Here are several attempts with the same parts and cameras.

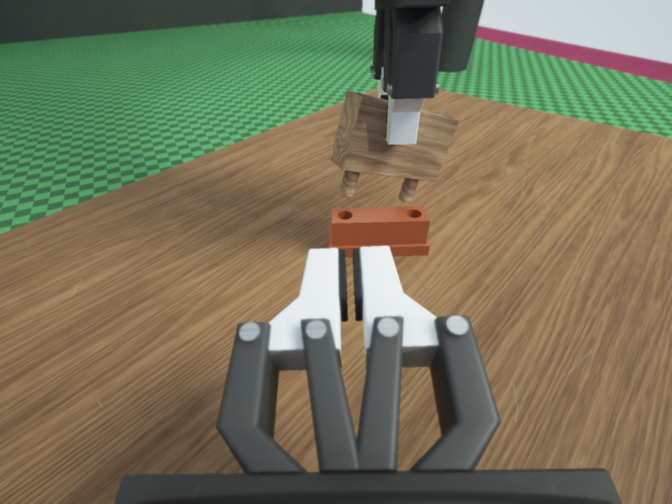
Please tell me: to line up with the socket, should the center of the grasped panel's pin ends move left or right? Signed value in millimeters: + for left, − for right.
-2.4
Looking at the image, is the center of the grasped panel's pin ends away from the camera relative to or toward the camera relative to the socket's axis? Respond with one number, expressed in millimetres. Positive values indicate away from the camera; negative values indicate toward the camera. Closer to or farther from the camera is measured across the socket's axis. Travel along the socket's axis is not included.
1.8
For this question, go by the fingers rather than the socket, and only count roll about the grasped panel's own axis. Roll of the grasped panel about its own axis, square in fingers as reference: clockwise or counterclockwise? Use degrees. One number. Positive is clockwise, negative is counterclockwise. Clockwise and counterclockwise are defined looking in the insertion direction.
-22
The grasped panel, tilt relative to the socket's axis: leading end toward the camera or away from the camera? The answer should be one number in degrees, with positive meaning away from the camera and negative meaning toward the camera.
-14
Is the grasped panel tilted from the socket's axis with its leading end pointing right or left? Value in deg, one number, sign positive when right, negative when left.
-13
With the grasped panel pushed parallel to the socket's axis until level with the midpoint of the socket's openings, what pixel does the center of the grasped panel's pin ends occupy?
[375, 212]

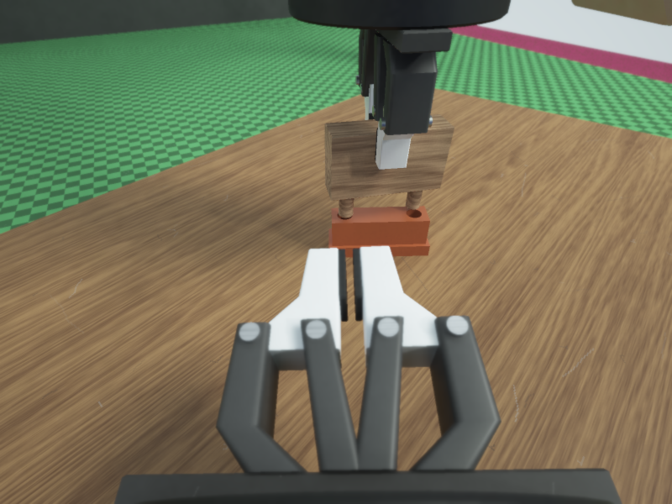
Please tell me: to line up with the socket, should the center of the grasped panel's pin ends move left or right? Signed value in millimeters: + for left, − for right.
-0.1
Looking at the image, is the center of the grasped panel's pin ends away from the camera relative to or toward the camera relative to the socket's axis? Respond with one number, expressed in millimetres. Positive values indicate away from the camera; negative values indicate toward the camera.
0.2
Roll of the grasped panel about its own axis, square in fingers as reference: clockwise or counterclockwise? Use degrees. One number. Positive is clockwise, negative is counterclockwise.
-6
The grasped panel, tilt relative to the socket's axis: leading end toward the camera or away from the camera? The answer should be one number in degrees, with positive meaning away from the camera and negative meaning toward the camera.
2
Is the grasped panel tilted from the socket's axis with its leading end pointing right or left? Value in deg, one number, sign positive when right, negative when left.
-2
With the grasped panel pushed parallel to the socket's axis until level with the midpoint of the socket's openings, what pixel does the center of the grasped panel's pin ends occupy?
[379, 214]

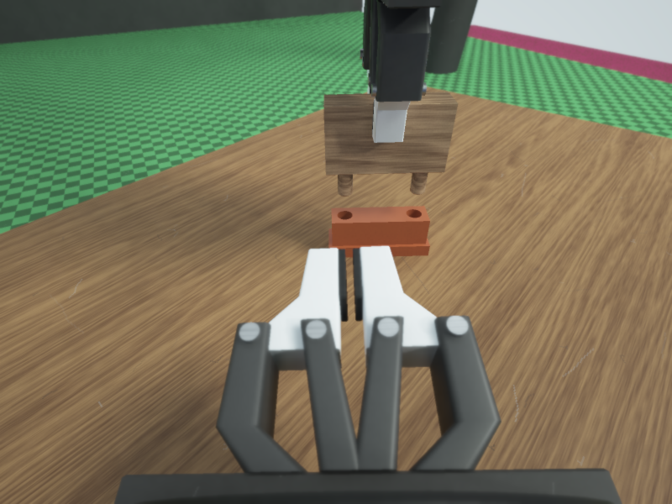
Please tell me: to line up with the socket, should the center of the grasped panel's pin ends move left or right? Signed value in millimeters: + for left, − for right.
0.0
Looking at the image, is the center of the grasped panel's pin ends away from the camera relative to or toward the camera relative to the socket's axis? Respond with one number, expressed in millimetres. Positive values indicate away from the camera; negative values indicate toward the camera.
0.0
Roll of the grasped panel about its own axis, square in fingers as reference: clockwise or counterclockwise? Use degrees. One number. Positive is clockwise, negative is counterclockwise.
0
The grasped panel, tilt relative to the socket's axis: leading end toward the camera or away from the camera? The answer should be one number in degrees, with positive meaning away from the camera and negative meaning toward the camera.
0
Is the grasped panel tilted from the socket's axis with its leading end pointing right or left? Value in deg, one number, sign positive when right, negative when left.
0
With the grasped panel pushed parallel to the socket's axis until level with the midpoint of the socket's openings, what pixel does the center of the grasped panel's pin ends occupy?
[379, 214]

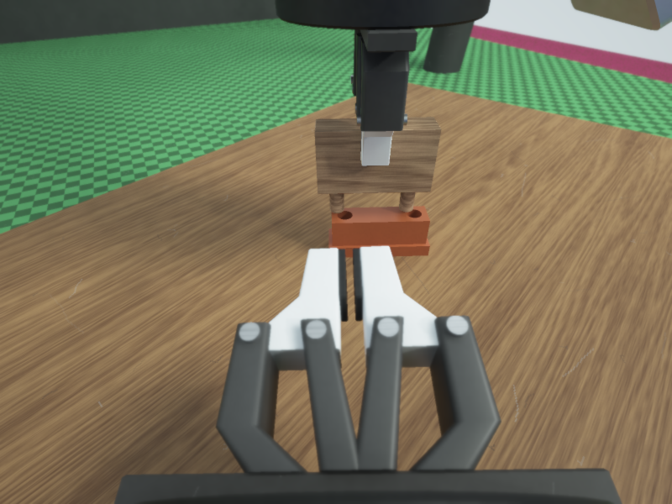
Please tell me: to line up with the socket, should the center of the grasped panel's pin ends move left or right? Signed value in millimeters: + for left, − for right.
-4.8
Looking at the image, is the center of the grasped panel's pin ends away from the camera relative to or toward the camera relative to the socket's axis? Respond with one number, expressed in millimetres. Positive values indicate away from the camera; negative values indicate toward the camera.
1.7
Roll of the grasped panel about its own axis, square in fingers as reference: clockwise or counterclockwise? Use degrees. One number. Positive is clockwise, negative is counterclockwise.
0
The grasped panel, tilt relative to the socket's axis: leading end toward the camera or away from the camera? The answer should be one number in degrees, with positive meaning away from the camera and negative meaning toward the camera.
0
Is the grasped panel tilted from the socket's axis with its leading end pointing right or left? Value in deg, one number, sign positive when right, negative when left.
0
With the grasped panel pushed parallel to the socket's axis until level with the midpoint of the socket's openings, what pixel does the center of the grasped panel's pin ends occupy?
[371, 212]
